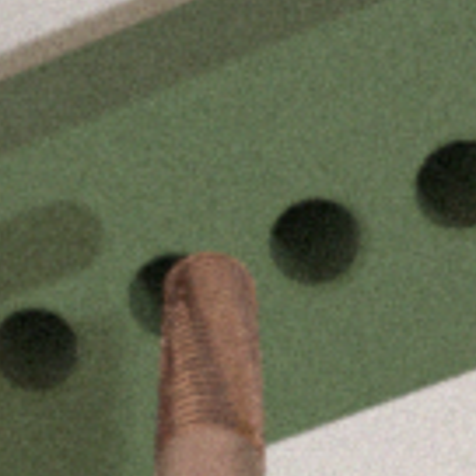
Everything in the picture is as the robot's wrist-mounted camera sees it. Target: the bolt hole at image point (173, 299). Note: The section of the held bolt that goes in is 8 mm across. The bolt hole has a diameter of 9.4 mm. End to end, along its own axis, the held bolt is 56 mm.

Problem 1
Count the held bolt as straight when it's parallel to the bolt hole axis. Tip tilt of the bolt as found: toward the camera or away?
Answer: As found, the tip is tilted 5° toward the camera.

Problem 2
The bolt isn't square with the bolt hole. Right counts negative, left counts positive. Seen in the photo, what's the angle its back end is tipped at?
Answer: 5°

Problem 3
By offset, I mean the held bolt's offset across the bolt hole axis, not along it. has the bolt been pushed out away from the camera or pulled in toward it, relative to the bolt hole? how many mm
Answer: pulled in toward the camera, 10 mm

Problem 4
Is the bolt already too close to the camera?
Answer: Yes

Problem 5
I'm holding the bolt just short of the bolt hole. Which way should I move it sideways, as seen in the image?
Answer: Left.

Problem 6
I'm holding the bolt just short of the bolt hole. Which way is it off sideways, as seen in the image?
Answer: Right.
